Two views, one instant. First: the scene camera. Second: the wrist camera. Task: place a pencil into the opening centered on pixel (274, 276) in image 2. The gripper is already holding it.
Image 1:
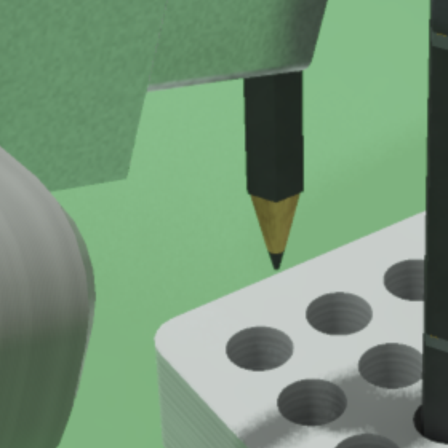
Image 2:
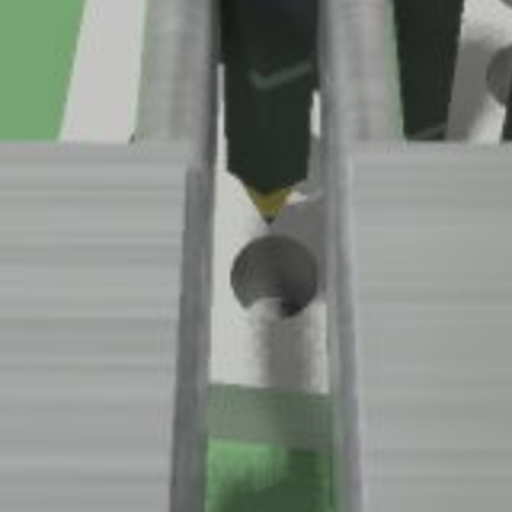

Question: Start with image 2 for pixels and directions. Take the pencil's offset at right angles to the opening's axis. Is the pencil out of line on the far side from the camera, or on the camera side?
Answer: On the camera side, 6 mm.
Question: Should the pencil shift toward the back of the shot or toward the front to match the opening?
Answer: Toward the back
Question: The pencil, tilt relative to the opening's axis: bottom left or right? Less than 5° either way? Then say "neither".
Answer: neither
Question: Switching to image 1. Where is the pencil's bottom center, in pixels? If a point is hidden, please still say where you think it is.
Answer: (276, 268)
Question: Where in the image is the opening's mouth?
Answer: (311, 402)
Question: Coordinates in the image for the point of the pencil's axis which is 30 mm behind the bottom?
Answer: (273, 115)
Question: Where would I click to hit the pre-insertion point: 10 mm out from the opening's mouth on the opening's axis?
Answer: (311, 357)
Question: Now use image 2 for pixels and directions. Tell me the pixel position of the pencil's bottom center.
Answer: (269, 220)
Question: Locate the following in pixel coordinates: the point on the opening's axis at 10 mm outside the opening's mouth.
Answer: (273, 246)
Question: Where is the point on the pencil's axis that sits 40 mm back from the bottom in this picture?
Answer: (269, 49)
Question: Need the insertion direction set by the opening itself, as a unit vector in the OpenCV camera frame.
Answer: [0.02, 0.60, 0.80]
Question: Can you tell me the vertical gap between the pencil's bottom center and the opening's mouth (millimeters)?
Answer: 32 mm
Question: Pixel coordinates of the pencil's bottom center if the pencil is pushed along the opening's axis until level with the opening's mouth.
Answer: (272, 323)
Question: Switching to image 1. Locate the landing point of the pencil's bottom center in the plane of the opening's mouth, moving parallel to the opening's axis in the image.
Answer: (281, 417)
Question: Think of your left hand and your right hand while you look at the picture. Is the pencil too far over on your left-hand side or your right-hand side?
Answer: It's too far over on the left-hand side.
